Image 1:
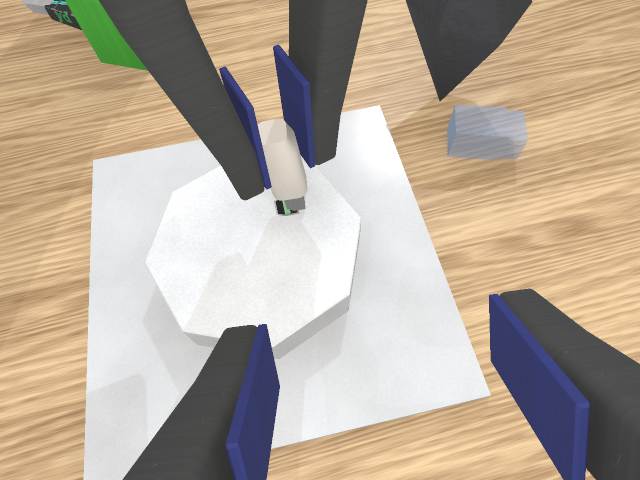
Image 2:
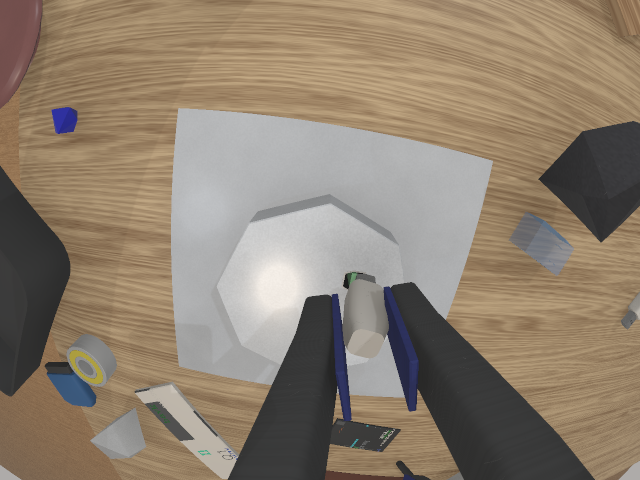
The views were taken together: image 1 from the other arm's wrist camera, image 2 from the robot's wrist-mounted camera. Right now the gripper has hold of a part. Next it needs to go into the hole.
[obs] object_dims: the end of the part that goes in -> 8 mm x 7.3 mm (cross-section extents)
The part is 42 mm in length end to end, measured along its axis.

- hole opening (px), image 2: (353, 281)
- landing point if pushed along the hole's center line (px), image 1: (295, 202)
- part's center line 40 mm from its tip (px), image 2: (365, 339)
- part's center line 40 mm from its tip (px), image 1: (273, 136)
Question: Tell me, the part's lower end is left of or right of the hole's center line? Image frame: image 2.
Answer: right
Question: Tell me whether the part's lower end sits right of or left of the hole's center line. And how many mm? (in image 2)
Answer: right, 3.8 mm
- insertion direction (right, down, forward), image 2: [0.01, -0.33, 0.94]
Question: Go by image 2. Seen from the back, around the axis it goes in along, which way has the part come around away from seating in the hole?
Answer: Clockwise
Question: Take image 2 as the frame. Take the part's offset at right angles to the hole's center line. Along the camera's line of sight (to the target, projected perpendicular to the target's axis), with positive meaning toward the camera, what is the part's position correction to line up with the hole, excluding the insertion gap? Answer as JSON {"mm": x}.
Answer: {"mm": 1.2}
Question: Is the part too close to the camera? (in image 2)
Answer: No.
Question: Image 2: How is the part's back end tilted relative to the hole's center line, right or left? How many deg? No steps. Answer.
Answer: left, 5.1 deg
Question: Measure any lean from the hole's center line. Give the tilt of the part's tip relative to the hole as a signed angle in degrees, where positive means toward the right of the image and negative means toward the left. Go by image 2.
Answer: +5.1°
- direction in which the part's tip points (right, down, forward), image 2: [0.10, -0.31, 0.95]
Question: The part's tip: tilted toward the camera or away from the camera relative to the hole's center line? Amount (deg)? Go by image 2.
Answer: away, 2.6 deg
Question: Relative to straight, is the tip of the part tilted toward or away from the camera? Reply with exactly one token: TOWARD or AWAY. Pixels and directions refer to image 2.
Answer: AWAY
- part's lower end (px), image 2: (363, 282)
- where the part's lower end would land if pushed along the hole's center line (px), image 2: (363, 281)
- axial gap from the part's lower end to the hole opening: 0.5 mm
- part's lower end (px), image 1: (295, 202)
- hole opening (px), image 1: (286, 205)
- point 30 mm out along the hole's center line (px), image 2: (361, 322)
